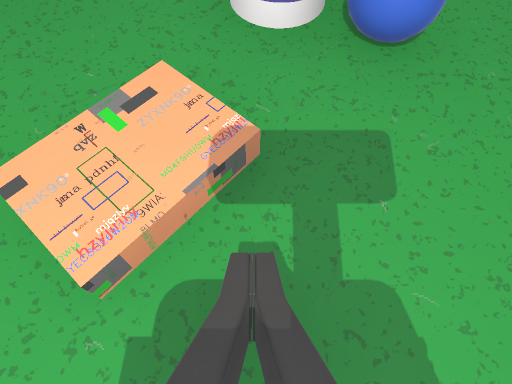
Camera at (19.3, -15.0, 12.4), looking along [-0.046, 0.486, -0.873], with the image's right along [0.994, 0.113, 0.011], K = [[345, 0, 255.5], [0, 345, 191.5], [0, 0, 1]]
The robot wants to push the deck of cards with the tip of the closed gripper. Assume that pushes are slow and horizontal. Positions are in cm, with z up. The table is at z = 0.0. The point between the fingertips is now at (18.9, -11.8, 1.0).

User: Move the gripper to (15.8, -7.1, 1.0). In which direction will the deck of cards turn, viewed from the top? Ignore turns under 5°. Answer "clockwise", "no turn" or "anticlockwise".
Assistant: anticlockwise

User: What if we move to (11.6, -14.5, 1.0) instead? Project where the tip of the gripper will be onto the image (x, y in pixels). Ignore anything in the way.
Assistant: (3, 333)

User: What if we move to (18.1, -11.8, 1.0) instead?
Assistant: (226, 271)

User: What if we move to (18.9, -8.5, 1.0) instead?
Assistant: (262, 190)
